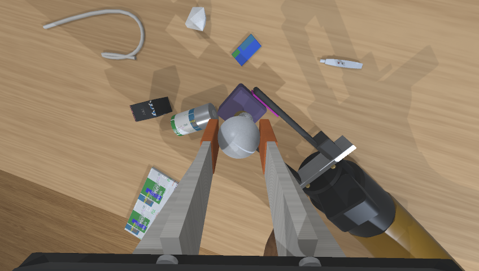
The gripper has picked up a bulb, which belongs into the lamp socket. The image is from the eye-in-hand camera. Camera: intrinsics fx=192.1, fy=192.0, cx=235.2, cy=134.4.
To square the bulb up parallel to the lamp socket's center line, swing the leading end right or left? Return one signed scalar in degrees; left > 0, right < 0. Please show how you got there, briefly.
Leading end at (245, 119)
30 mm back along its center line: (239, 136)
If it were straight, that would be at (246, 134)
The difference has a component of 7.2 px left
At about 1.4 px/mm, that's 7.2 / 1.4 = 5.1 mm
Its back end leans asin(5.1 / 30) = 10° that way, so its leading end points right
Answer: 10
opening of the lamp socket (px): (241, 118)
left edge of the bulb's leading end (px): (237, 119)
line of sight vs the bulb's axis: 25°
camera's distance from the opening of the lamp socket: 17.1 cm
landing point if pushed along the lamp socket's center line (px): (244, 116)
